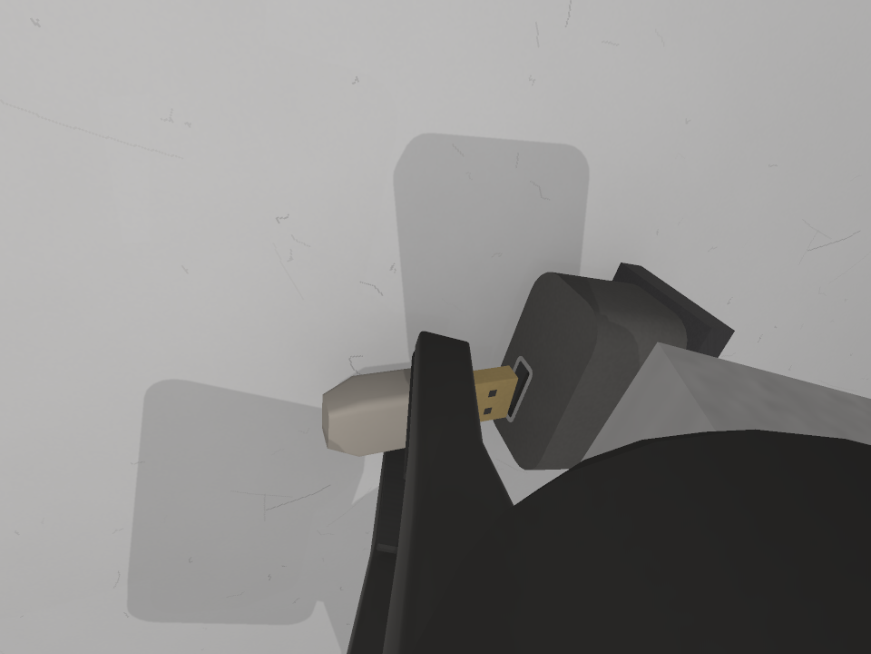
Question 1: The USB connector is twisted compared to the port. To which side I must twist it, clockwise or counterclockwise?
Counterclockwise
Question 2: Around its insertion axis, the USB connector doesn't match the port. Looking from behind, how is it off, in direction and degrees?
Clockwise by 4°
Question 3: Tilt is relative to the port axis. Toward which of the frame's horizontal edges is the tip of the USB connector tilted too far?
Toward the top edge
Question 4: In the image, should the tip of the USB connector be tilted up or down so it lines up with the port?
down
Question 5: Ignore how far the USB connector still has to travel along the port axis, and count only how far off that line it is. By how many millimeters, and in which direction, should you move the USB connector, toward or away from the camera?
1.1 mm toward the camera
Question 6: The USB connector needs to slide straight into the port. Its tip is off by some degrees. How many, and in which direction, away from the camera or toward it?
2 degrees, toward the camera.
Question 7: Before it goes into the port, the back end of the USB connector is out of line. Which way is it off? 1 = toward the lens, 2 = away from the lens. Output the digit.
2
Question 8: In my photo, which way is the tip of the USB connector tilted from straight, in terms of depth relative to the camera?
Toward the camera
